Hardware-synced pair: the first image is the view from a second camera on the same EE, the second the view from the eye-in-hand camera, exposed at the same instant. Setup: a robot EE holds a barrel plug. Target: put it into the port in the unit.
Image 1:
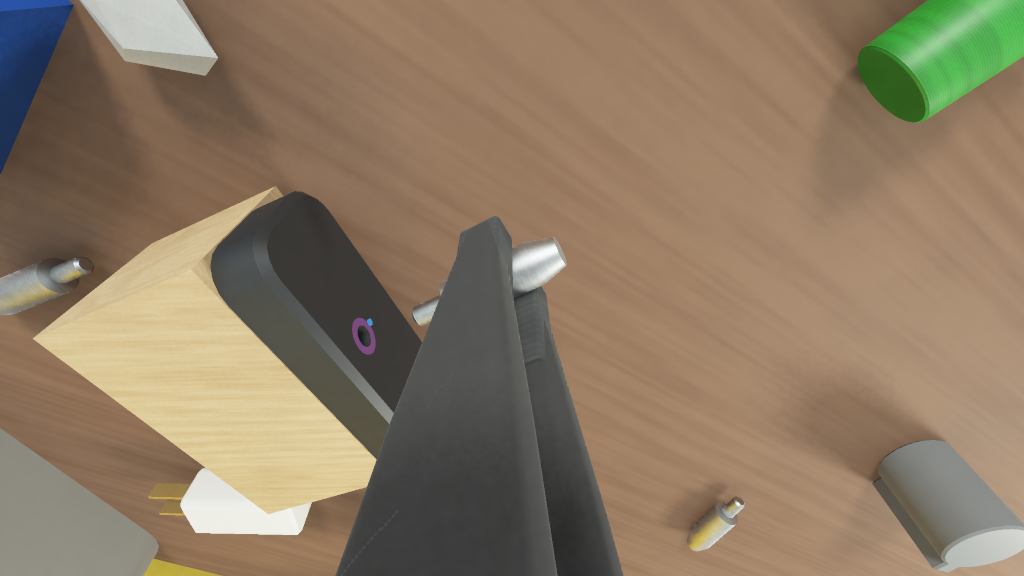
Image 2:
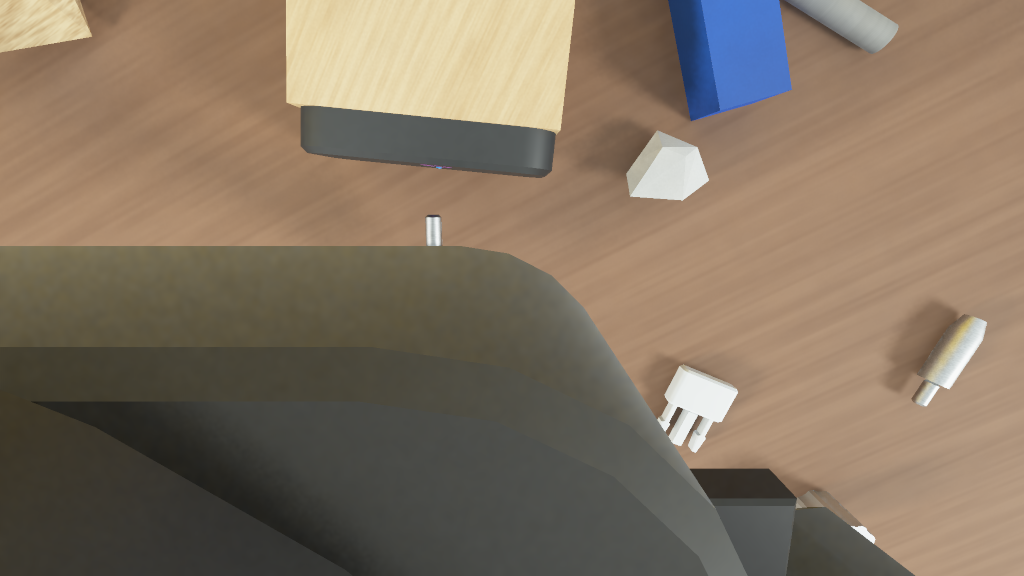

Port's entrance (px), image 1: (364, 336)
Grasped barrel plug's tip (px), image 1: (416, 317)
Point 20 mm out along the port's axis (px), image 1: (430, 312)
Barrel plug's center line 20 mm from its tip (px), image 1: (482, 286)
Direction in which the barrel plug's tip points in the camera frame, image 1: [-0.88, 0.39, 0.27]
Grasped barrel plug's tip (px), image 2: (433, 214)
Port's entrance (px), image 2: (436, 166)
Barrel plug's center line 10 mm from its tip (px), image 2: (434, 244)
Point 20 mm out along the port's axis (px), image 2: (432, 227)
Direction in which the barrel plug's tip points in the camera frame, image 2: [0.00, -0.98, -0.21]
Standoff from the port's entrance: 16 mm
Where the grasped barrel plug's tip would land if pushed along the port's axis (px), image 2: (436, 166)
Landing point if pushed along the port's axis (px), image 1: (364, 336)
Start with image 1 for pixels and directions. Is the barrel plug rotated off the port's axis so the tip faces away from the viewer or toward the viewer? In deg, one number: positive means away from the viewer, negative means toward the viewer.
3
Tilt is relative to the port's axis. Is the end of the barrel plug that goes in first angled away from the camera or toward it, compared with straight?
away
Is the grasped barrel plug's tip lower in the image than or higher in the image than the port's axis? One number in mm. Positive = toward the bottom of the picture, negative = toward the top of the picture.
0
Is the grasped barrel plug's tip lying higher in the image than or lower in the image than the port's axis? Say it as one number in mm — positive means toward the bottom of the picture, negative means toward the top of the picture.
0
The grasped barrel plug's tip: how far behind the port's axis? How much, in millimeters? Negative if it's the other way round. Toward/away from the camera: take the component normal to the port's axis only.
0
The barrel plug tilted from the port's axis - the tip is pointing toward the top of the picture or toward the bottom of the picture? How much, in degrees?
4° down
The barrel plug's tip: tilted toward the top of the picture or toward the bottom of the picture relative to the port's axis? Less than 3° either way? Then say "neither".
Down
